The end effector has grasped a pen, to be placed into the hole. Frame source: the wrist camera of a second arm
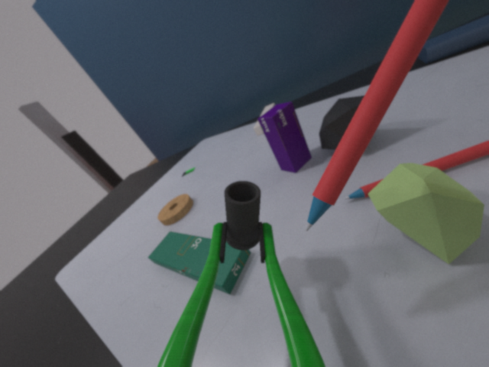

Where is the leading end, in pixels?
(306, 230)
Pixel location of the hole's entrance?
(242, 191)
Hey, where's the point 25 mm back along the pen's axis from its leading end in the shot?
(341, 166)
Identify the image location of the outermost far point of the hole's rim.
(245, 182)
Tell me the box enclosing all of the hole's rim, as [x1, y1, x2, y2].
[228, 182, 256, 200]
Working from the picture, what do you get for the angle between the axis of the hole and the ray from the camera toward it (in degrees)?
50°
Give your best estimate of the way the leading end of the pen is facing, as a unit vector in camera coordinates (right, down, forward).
[-0.41, 0.89, 0.18]
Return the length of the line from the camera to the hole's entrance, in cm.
9.2 cm
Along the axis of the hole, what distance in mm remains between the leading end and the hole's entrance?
3 mm
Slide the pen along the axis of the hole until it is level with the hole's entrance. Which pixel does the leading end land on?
(304, 235)
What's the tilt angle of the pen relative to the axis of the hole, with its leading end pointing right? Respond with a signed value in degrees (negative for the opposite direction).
-19
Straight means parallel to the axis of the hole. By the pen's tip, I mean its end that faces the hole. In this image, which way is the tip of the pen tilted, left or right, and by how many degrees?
Left, 19 degrees
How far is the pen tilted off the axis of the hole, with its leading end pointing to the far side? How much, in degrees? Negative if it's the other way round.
-30
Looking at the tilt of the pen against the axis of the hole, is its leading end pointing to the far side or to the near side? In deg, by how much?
near side, 30°
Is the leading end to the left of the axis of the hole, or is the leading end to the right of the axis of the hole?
right
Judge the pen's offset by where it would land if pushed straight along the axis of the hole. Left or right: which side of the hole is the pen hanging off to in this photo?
right
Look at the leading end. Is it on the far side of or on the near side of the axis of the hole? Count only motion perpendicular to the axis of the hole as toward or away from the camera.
near side
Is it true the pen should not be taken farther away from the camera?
No
